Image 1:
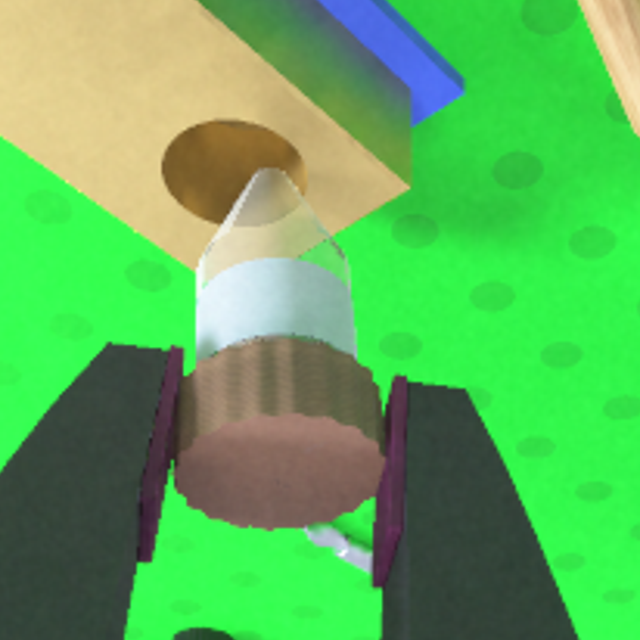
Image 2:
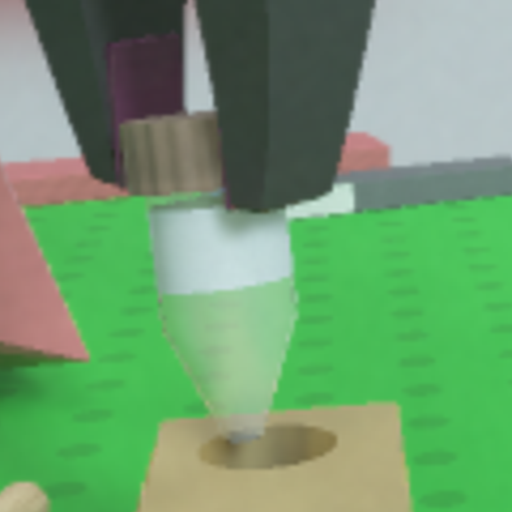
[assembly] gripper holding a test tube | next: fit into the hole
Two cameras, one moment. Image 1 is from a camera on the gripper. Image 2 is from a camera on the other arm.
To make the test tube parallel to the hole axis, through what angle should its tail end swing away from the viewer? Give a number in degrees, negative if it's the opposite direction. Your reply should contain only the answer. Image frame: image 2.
-5
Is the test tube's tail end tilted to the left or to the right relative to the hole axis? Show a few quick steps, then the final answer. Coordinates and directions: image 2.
Leading end at (244, 438)
30 mm back along its center line: (219, 231)
If it were straight, that would be at (232, 232)
The difference has a component of 12.5 px to the left
At about 7.25 px/mm, that's 12.5 / 7.25 = 1.7 mm
Its tail end leans asin(1.7 / 30) = 3° that way, so its leading end points to the right
Answer: Left
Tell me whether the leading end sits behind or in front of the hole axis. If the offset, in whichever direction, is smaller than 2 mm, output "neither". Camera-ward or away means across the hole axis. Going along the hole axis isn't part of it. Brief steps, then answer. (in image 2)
Image 2: leading end at (244, 438), hole at (268, 446)
Image 1: leading end at (270, 180), hole at (235, 175)
Let g be the gap along the axis, d the offset away from image 2's camera, and s the offset to the right in image 2
s ≈ -3.2 mm
In image 2 it looks 1.4 mm out along the axis: 0.95 g + 0.31 d = 1.4
In image 1 it looks 4.7 mm across the axis (right is positive): 0.82 d - 0.57 s = 4.7
Solving: g = 0.3 mm, d = 3.5 mm
Answer: Behind
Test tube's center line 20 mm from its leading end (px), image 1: (274, 292)
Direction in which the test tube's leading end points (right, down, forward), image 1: [-0.10, -0.77, 0.63]
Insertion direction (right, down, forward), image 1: [0.00, -0.76, 0.65]
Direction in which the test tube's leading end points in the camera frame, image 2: [0.11, 0.99, 0.06]
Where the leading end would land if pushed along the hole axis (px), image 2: (244, 441)
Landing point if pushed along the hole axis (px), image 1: (270, 178)
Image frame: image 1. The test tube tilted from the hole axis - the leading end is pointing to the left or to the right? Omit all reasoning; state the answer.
Left
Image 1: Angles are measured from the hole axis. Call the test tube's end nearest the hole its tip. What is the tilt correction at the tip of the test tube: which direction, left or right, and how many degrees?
Right, 6°
